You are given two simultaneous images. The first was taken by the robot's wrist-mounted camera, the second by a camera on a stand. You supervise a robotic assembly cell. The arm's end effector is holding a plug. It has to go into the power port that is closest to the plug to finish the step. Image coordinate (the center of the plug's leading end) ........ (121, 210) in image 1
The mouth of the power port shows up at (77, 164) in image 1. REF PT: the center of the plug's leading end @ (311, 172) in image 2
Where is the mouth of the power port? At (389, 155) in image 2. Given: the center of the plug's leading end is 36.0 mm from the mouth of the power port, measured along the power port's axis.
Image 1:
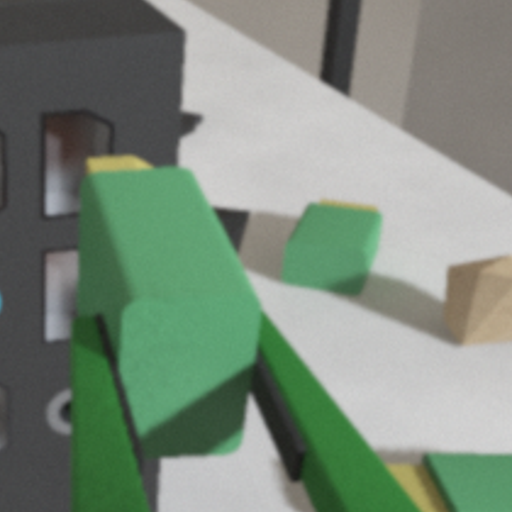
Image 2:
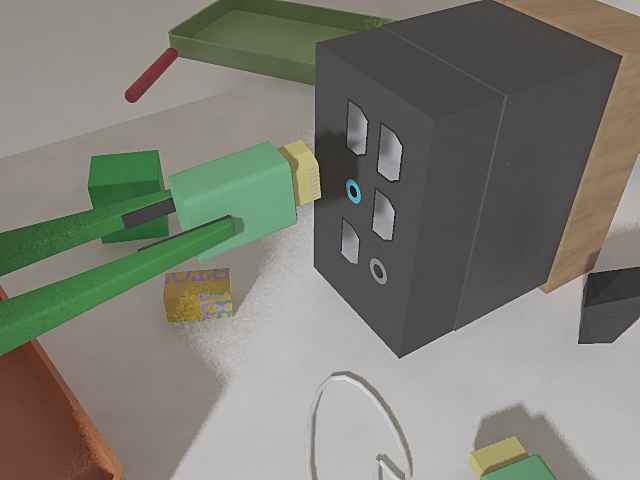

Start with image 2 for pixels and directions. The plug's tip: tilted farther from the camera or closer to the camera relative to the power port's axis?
Closer
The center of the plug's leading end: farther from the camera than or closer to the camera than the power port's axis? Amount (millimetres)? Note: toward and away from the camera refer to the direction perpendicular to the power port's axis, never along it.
3 mm closer
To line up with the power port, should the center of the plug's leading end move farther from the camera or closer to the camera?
Farther
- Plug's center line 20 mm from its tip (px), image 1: (143, 269)
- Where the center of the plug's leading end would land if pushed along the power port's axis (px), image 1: (75, 142)
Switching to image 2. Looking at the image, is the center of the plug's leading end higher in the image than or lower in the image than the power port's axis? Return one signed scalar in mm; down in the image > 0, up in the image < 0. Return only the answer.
-4
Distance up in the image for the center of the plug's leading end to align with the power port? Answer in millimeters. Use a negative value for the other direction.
-4
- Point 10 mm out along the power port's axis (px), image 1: (88, 181)
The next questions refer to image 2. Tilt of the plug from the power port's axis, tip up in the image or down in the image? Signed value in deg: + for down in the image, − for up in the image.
-1
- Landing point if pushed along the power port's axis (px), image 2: (390, 144)
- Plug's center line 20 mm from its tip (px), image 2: (262, 190)
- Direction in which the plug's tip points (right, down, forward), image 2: [0.88, -0.36, 0.31]
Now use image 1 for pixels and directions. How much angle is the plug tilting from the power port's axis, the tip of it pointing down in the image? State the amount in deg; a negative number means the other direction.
-5
